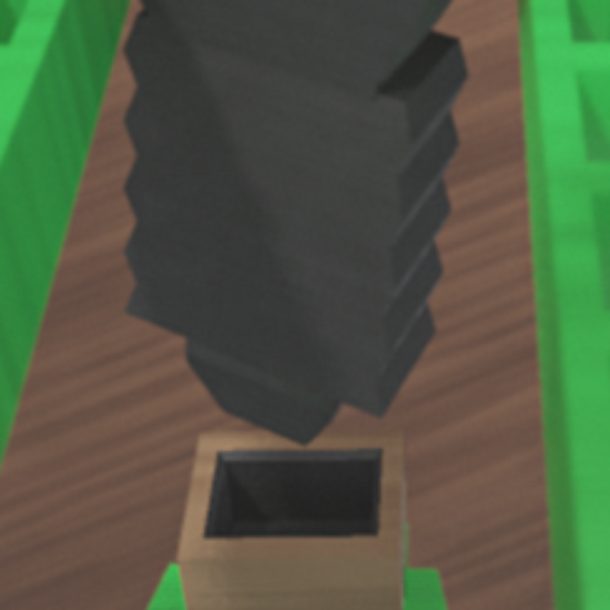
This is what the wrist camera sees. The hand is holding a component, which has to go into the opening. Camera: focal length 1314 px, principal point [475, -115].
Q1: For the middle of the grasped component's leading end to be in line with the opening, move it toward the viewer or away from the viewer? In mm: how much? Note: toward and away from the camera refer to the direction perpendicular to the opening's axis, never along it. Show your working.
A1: Tip at [275, 412], opening at [295, 492]
Gap along the axis ≈ 13.3 mm
Pushed straight in, it lands at [286, 511]
Its miss has a component of 17.2 px toward the viewer
Scale that way ≈ 10.37 px/mm
Offset = 17.2 / 10.37 = 1.7 mm
Answer: away, 1.7 mm

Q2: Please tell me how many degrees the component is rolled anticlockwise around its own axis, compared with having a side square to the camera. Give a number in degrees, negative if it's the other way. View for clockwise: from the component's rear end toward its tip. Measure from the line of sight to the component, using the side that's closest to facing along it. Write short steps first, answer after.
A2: Across its tip, its midline runs from [235, 395] to [317, 430]
Square to the camera, that would run from [228, 411] to [322, 412]
So it's rolled about 27° clockwise
Answer: -27

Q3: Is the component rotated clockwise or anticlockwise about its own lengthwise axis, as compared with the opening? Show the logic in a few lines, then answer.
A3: Across its tip, its midline runs from [235, 395] to [317, 430]
Matched to the opening, that would run from [228, 409] to [322, 415]
So it's rolled about 24° clockwise
Answer: clockwise

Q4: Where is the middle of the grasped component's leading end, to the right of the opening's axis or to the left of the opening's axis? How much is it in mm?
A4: left, 1.0 mm

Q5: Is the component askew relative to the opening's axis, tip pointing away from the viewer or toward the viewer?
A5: toward

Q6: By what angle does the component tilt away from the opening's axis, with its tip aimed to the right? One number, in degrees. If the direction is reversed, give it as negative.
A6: -7

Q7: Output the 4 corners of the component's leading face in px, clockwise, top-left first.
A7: [247, 379], [328, 413], [305, 447], [222, 411]

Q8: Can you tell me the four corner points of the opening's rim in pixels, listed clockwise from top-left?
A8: [223, 456], [375, 455], [371, 529], [211, 531]

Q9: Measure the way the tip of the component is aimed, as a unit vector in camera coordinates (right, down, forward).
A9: [-0.11, 0.90, 0.42]

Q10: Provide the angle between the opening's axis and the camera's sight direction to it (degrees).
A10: 35 degrees

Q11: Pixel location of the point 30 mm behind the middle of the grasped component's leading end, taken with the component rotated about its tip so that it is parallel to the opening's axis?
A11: [245, 133]

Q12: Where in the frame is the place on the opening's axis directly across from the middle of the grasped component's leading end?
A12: [285, 393]
